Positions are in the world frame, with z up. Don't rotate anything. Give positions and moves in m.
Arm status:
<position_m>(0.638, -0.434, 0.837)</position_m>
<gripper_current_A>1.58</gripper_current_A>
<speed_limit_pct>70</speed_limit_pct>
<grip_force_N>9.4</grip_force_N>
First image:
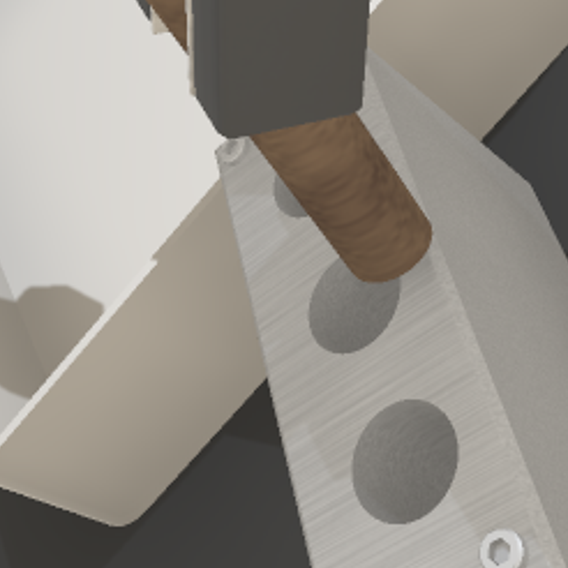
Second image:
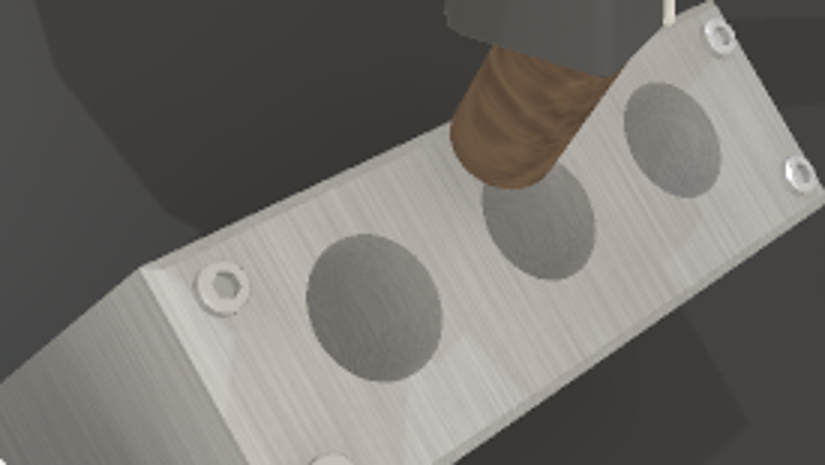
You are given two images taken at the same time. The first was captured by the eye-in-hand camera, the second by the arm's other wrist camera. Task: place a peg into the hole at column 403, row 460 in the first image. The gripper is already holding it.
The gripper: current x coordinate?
0.638 m

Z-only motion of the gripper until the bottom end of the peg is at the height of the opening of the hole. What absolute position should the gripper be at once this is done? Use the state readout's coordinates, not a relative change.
(0.638, -0.434, 0.834)

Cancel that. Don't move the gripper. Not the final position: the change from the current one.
(0.000, 0.000, 0.000)
